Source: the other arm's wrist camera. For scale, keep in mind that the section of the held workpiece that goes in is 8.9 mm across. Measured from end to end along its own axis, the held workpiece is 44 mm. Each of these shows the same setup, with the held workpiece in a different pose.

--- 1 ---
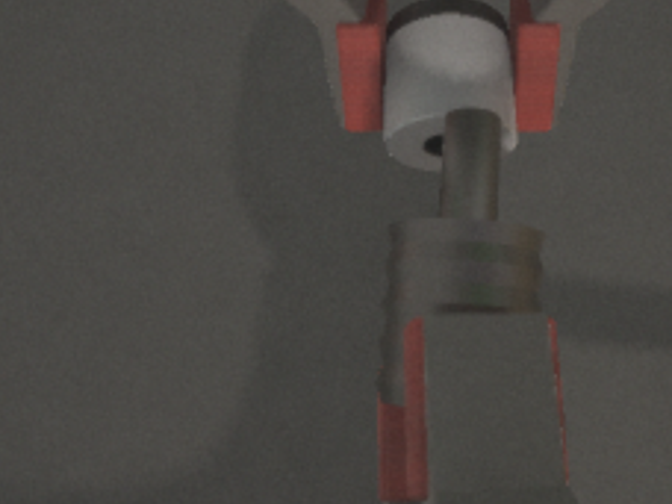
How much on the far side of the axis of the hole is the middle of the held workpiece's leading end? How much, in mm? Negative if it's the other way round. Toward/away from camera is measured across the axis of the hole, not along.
-13.2
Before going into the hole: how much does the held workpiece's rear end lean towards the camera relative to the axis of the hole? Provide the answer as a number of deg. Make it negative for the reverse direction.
-9.2
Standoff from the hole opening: 1.6 mm

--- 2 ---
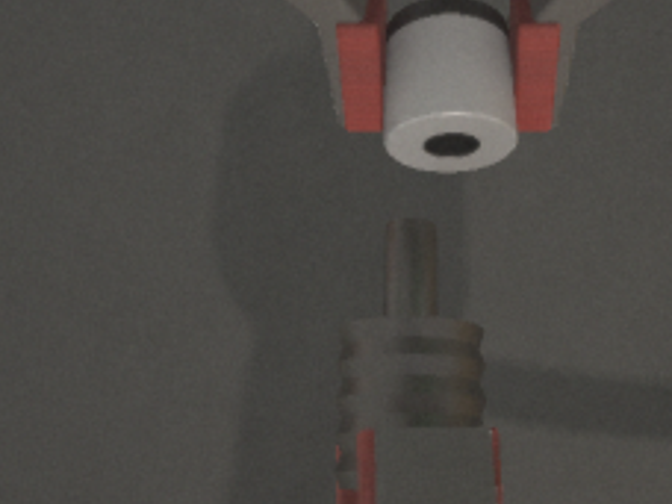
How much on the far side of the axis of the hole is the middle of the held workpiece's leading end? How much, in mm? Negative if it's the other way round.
4.1
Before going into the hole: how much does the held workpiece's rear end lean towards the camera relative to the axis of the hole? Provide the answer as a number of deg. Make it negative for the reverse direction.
0.4
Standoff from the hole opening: 13.2 mm

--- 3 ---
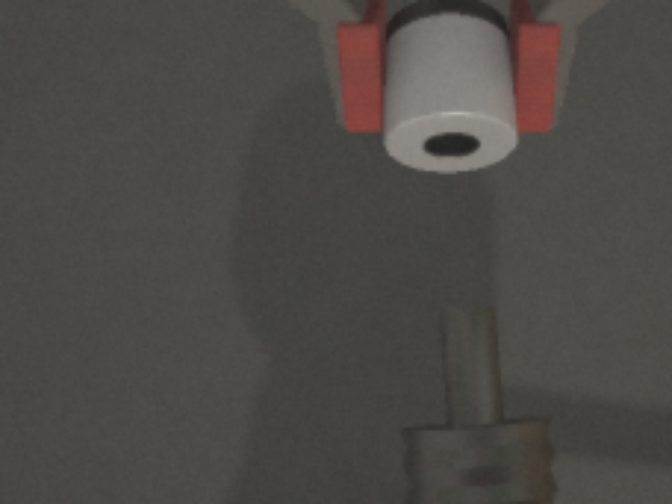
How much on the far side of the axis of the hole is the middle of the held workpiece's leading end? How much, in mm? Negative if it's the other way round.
1.1
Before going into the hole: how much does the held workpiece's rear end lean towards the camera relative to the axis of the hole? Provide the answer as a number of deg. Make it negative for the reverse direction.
-7.1
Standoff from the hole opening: 28.8 mm

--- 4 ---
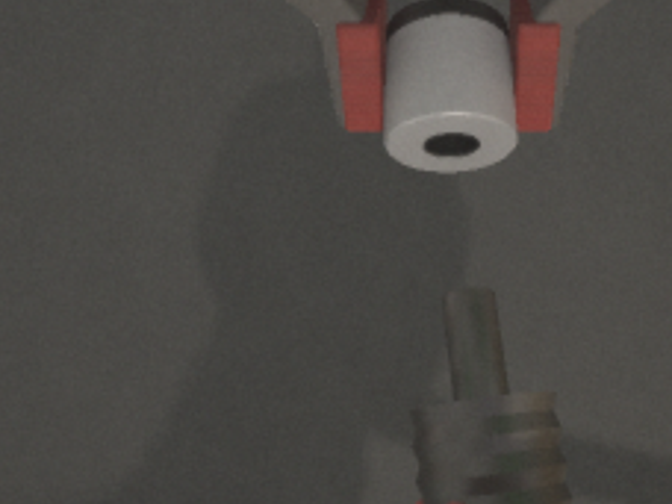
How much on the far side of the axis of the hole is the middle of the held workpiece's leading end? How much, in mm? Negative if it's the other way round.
4.4
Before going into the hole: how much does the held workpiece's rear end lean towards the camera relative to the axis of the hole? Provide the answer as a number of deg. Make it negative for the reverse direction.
-1.1
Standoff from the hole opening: 25.4 mm

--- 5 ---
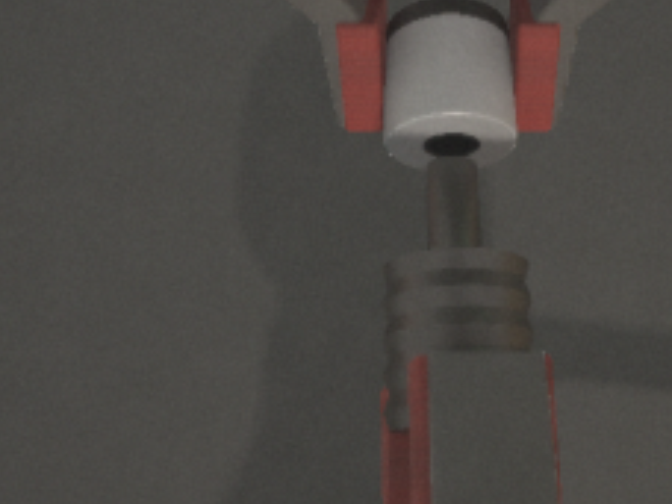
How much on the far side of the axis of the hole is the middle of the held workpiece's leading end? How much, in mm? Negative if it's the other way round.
0.0
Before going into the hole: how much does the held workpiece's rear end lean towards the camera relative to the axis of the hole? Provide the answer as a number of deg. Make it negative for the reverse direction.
0.1
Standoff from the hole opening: 3.9 mm

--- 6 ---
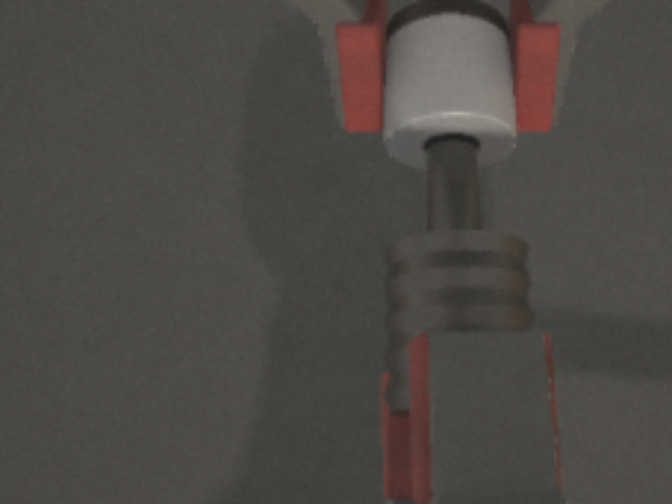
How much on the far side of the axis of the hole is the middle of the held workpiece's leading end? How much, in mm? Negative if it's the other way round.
0.0
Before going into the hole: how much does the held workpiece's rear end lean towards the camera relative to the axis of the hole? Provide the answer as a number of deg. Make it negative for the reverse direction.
0.0
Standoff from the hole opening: 1.1 mm

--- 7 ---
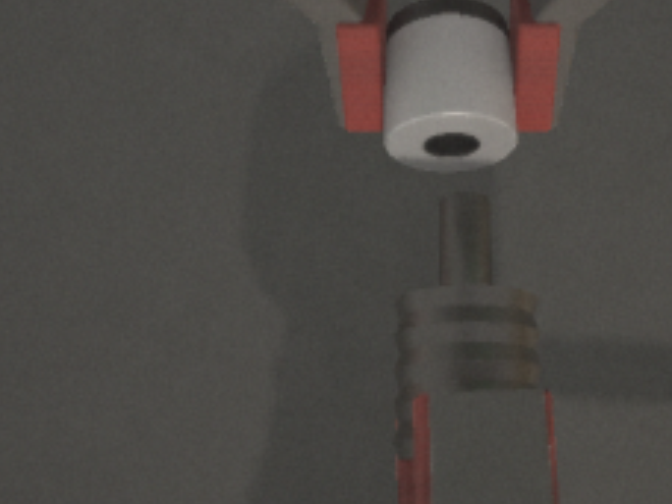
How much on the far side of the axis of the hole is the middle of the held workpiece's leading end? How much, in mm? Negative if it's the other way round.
4.7
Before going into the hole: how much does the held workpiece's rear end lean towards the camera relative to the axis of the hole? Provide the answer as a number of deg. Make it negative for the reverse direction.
0.3
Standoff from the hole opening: 8.5 mm

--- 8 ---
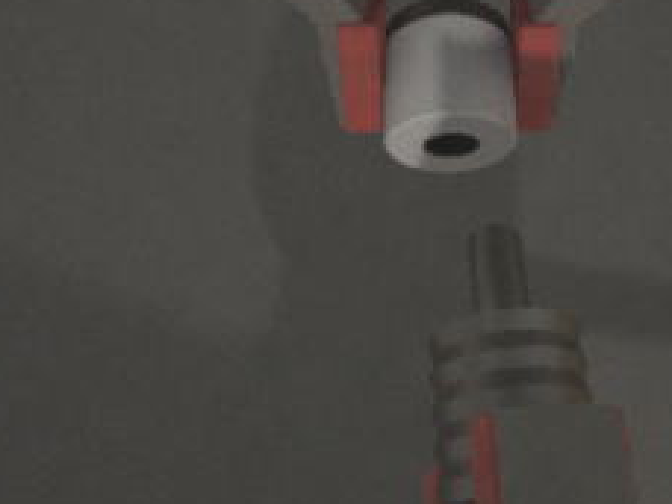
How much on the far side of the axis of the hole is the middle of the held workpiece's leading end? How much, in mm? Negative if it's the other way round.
1.4
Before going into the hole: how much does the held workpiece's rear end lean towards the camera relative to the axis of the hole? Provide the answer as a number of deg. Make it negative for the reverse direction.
11.0
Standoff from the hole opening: 16.6 mm
